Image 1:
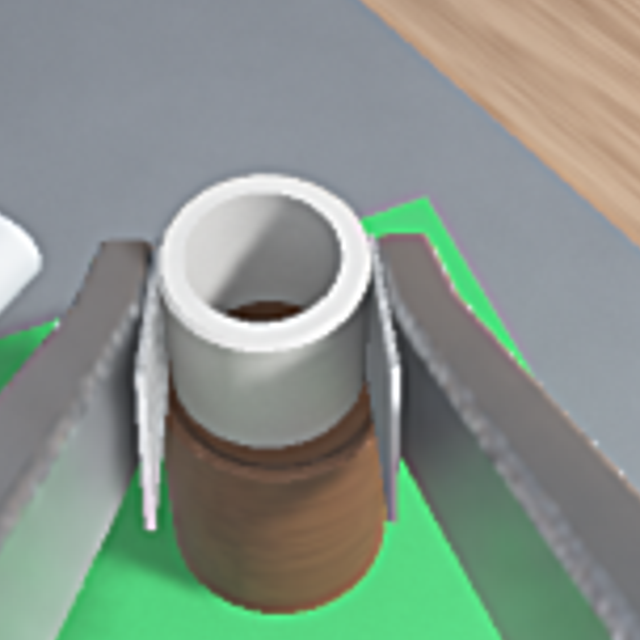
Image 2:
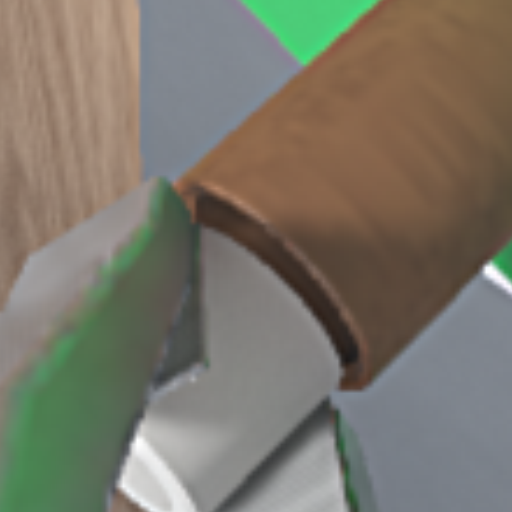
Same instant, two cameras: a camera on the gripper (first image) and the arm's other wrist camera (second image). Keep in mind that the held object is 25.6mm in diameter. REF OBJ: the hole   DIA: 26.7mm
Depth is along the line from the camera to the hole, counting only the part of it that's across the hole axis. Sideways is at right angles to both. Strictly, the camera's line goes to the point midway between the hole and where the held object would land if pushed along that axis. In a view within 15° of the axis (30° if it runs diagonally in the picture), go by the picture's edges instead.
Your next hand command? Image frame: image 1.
Shift the held object 1.0 mm right. Then slide it straight in.
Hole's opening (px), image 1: (276, 369)
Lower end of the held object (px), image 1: (268, 361)
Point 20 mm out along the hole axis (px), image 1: (275, 284)
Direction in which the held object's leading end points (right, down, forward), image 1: [0.01, 0.73, 0.69]
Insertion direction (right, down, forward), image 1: [-0.01, 0.73, 0.68]
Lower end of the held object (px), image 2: (258, 307)
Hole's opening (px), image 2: (265, 289)
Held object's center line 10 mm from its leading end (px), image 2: (198, 366)
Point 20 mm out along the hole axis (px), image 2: (142, 404)
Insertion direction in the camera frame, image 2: [0.69, -0.58, 0.43]
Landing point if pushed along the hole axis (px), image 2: (270, 296)
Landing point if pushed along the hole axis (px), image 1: (268, 369)
